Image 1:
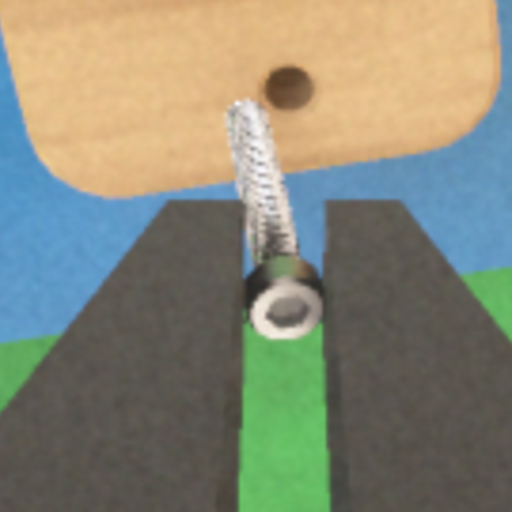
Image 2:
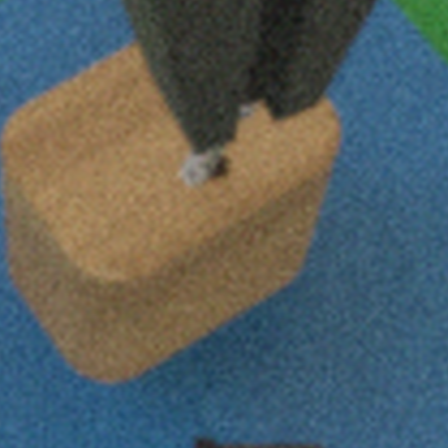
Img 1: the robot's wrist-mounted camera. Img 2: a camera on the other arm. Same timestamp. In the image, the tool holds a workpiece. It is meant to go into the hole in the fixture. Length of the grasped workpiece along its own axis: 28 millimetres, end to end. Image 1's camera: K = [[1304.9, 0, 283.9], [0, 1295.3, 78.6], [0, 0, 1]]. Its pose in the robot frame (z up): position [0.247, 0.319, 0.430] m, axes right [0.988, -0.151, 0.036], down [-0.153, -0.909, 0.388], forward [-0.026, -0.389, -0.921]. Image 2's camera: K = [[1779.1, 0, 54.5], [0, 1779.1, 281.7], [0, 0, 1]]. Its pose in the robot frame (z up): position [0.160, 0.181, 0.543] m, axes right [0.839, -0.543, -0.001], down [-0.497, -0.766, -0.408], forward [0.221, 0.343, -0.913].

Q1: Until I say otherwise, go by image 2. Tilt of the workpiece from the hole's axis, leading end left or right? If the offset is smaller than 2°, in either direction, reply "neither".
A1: Left
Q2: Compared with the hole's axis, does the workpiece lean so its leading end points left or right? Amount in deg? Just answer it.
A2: 8.9° left
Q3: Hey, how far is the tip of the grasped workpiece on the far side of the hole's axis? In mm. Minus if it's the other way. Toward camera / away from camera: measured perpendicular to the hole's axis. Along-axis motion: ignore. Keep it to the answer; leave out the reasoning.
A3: -3.6
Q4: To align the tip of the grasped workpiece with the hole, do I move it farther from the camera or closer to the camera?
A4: Farther
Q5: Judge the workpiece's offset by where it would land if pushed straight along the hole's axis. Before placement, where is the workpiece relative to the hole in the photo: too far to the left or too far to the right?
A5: It's too far to the left.
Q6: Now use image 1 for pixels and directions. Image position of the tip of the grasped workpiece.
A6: [245, 116]
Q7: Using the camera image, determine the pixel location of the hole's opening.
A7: [289, 91]
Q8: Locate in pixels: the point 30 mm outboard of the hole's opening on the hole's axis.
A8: [305, 252]
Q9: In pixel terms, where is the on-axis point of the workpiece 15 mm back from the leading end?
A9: [265, 209]
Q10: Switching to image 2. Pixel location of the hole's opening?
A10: [214, 162]
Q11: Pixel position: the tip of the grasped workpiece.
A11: [193, 174]
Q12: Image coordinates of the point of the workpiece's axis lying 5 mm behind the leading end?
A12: [201, 160]
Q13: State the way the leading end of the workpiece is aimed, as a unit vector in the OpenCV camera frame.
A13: [-0.14, 0.33, 0.93]
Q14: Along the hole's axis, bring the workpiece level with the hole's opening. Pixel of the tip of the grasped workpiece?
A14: [192, 181]
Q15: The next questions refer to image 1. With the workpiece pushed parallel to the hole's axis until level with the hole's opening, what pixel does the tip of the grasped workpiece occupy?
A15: [245, 106]
